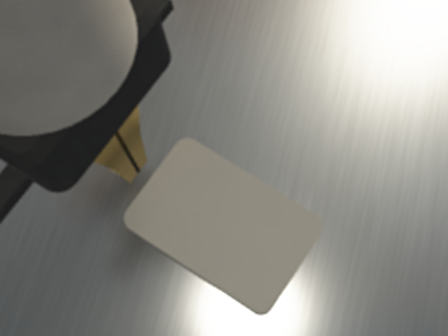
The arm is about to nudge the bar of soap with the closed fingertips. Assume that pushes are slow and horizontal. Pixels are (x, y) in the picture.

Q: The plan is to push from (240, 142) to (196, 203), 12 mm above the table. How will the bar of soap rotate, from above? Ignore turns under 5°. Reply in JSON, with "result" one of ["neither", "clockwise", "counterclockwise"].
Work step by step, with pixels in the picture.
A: In the picture, it goes mostly down.
The center of mass is at (224, 227).
The push's line passes left of the center of mass.
Pushing down, left of the center of mass, turns it counterclockwise.
Answer: {"result": "counterclockwise"}
